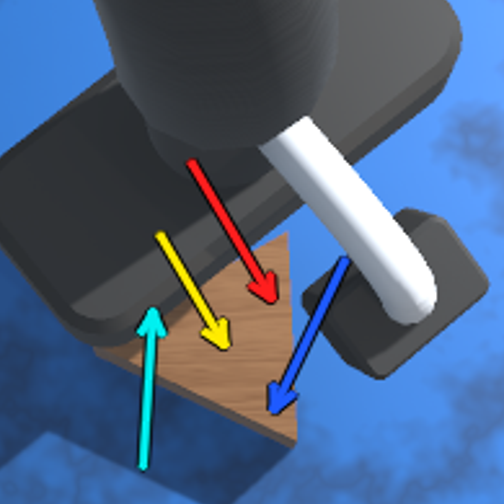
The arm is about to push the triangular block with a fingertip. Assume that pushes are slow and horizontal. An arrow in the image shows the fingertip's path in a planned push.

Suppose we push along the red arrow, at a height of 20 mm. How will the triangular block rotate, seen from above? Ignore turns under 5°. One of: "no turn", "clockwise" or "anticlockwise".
clockwise
